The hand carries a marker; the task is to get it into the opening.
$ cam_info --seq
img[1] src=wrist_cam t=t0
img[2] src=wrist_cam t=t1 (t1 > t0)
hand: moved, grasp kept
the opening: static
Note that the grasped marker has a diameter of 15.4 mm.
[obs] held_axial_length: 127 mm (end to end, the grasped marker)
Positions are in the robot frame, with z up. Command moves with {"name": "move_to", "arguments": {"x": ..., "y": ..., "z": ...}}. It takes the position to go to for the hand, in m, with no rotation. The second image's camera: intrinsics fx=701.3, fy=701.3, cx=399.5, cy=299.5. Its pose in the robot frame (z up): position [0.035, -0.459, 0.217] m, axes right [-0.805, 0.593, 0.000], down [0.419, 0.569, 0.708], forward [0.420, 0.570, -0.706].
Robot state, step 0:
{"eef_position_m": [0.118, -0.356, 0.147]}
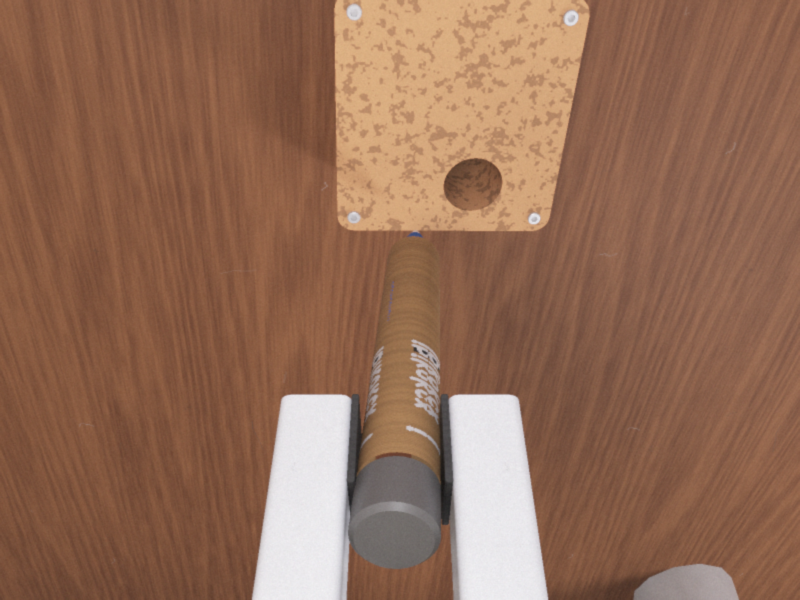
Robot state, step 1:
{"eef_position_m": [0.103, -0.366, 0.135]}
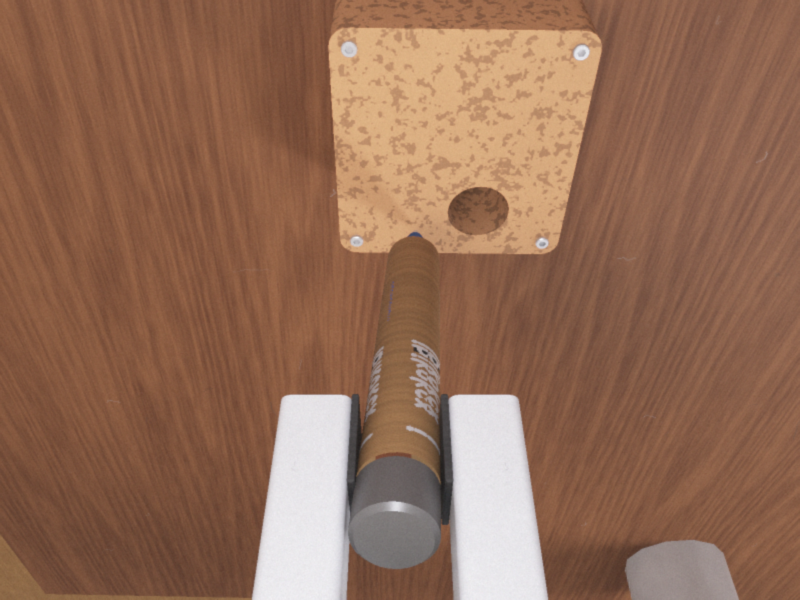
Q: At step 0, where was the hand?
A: [0.118, -0.356, 0.147]
